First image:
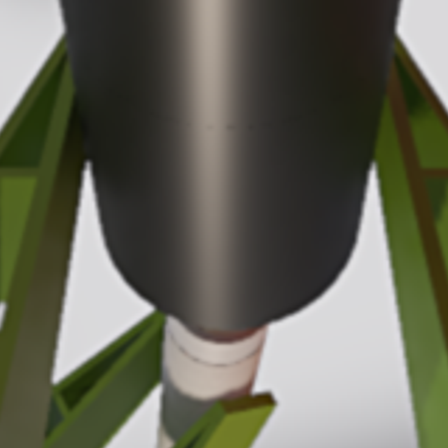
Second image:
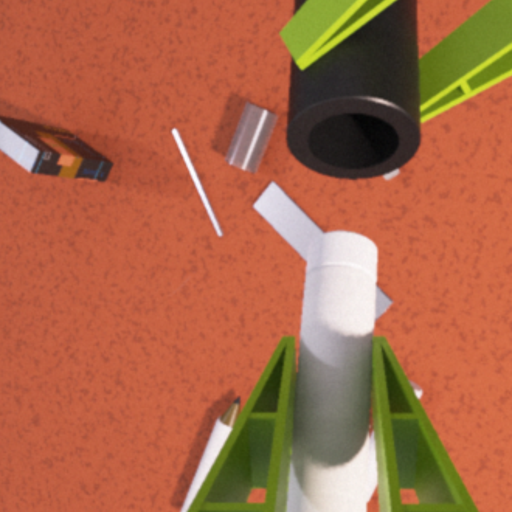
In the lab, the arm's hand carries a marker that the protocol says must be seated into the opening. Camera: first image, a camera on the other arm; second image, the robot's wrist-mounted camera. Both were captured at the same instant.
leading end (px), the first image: (222, 290)
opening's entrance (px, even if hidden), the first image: (230, 206)
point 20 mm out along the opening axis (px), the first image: (230, 274)
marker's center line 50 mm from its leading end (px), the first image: (203, 406)
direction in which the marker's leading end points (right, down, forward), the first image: [0.07, -0.59, -0.81]
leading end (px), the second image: (342, 246)
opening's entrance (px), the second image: (353, 142)
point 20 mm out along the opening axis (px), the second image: (352, 213)
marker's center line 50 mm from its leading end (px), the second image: (328, 465)
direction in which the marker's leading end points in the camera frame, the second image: [0.07, -0.89, 0.45]
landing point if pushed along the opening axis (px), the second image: (345, 142)
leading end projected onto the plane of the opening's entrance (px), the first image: (221, 194)
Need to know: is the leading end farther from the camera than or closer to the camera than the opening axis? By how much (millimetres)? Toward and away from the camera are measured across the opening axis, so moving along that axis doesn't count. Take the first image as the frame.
farther, 1.7 mm
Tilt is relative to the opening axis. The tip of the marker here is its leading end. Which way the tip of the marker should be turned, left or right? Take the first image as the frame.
It should be turned to the left.
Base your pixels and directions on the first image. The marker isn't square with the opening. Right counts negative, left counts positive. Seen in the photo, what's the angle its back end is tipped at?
4°
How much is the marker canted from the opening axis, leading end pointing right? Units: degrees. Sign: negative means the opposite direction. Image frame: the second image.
2
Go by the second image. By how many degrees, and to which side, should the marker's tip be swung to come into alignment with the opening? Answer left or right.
2 degrees, left
